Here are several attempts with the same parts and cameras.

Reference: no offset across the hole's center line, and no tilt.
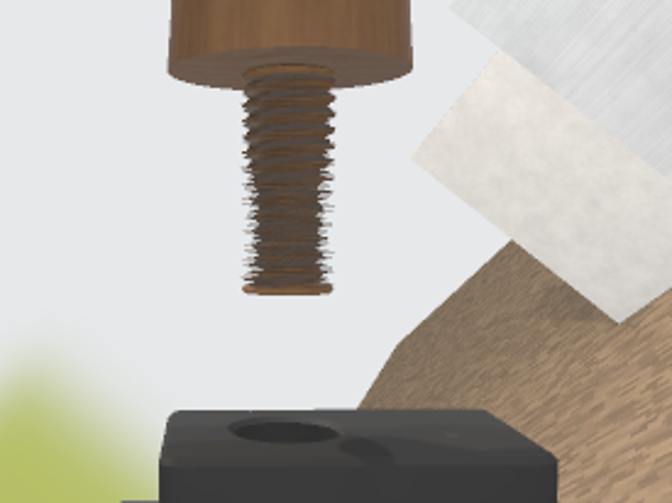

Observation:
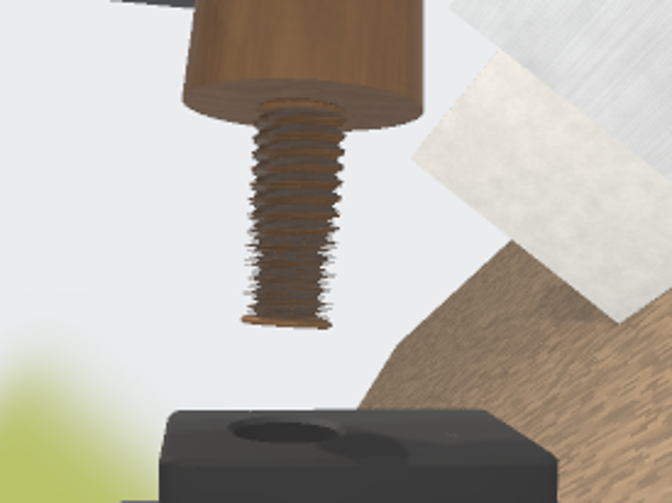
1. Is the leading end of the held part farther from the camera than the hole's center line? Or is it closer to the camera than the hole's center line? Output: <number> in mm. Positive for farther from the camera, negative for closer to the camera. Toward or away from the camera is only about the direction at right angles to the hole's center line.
-0.7
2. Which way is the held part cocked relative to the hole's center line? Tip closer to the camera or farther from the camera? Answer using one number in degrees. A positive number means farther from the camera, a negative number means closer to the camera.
-4
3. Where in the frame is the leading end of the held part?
[285, 325]

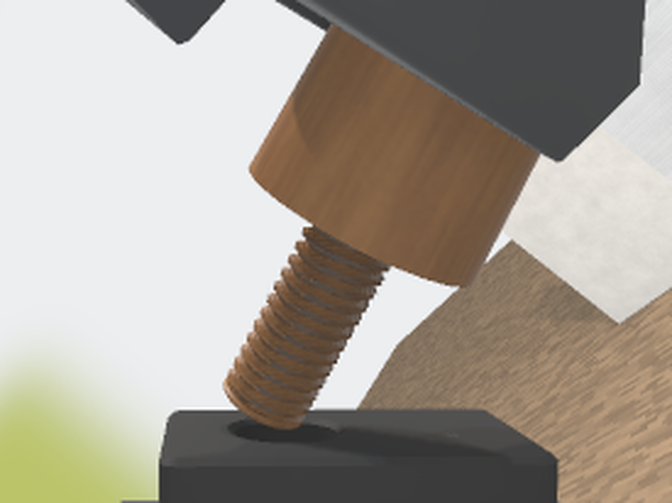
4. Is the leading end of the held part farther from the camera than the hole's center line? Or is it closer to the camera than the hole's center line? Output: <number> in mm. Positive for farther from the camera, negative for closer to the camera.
1.5
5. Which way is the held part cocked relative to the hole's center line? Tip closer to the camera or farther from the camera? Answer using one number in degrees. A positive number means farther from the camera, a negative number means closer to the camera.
15
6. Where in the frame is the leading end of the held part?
[261, 403]

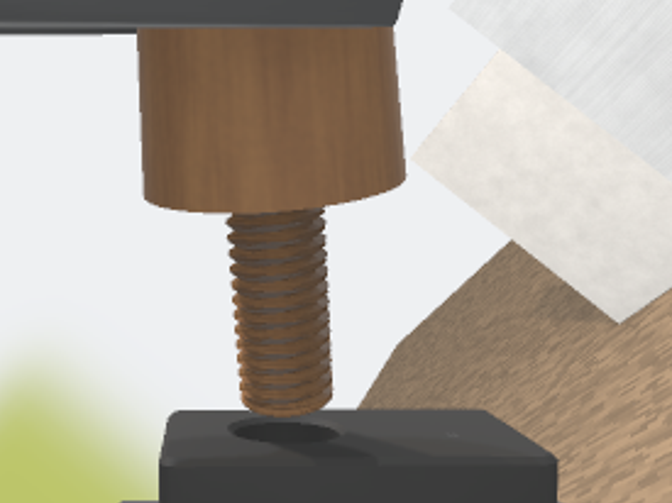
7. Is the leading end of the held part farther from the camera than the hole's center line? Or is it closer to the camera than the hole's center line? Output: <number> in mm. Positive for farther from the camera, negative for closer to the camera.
-1.9
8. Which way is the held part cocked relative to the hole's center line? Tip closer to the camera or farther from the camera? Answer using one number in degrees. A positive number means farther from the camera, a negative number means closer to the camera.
14
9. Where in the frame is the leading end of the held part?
[286, 397]

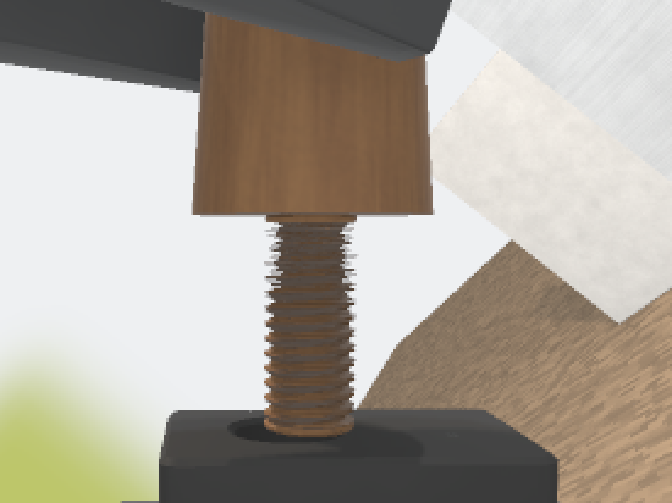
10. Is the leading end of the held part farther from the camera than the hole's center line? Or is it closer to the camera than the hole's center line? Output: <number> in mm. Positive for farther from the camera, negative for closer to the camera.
0.4
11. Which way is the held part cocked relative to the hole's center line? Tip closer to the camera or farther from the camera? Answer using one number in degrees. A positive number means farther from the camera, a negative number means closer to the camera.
0
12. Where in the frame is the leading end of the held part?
[308, 426]
